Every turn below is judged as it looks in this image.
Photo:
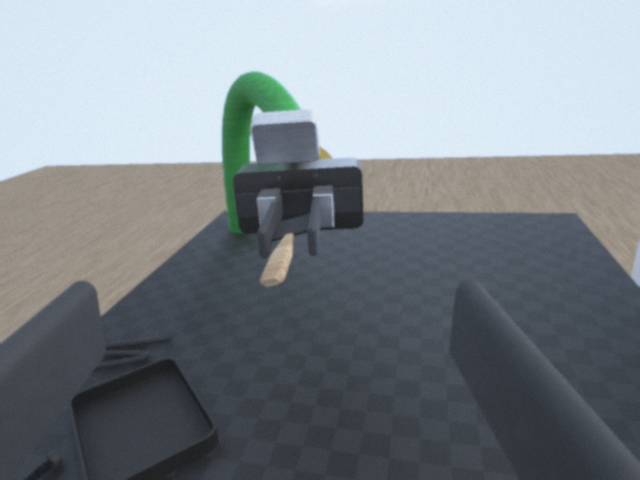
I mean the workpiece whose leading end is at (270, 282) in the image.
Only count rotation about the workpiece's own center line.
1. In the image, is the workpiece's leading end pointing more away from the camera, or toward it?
toward
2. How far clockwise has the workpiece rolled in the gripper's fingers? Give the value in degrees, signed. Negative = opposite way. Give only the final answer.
-13
